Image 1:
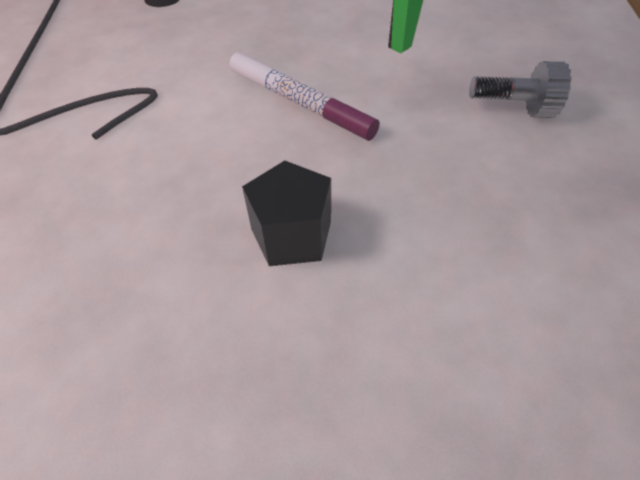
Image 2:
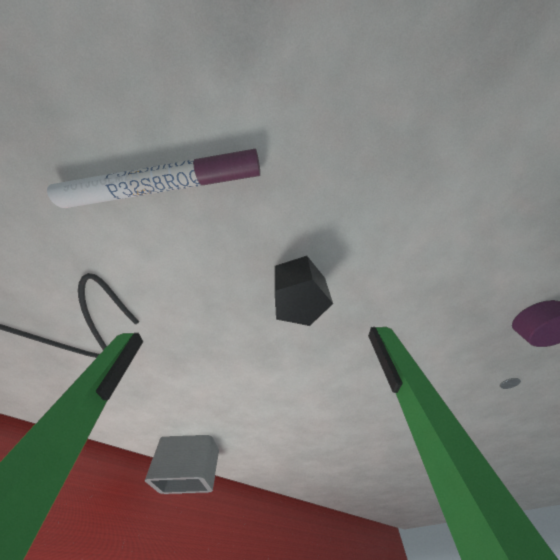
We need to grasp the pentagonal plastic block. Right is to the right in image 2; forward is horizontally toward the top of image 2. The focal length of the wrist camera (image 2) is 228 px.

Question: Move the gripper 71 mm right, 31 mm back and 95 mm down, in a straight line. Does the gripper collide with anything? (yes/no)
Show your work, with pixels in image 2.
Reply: Path of the gripper's tip: (255, 333) to (350, 270)
Height above the table: 108 mm to 13 mm
After 106 mm, a finger hits the pentagonal plastic block at (282, 289).
Answer: yes

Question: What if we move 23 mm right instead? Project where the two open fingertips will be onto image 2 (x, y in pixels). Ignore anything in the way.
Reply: (198, 335) and (423, 330)

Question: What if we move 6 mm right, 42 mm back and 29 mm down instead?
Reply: (197, 346) and (348, 342)

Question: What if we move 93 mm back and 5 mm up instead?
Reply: (189, 442) and (338, 438)

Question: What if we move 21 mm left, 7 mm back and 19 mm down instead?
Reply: (123, 316) and (312, 312)
